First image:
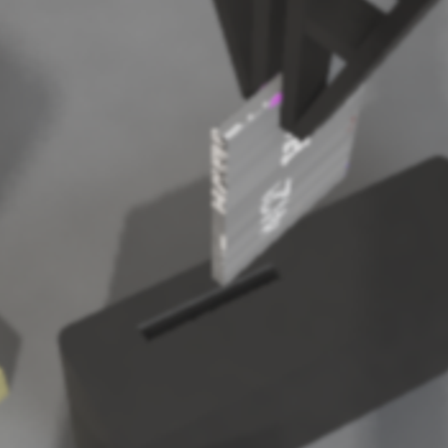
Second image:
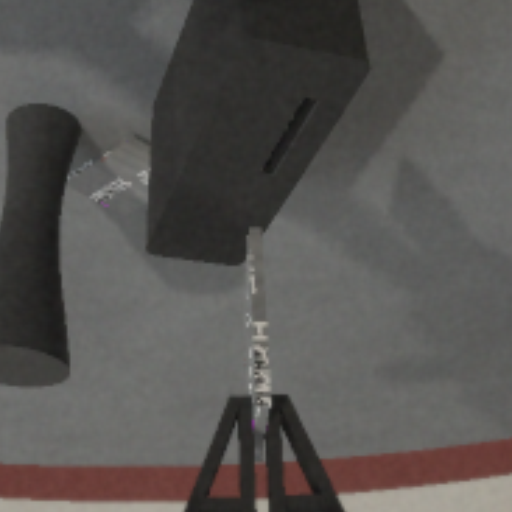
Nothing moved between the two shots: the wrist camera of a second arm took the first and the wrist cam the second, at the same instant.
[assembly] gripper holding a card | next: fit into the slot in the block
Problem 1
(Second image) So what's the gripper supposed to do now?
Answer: Tilt the card's rear end 5° farther from the camera, pivoting on its leading end. Twist it 16° clockwise, as seen from its rear end. Move the card 7.9 mm right and 2.7 mm closer to the camera. Then push it straight in.
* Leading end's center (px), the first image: (280, 225)
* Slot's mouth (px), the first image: (211, 301)
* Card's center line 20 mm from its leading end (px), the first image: (290, 136)
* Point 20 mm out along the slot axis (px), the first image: (219, 229)
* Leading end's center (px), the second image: (251, 267)
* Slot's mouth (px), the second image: (287, 139)
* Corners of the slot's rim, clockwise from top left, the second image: (305, 99), (317, 101), (272, 175), (261, 173)
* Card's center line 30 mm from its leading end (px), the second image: (258, 425)
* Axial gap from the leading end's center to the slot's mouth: 25.4 mm
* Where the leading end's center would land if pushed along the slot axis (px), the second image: (247, 150)
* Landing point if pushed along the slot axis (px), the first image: (261, 318)
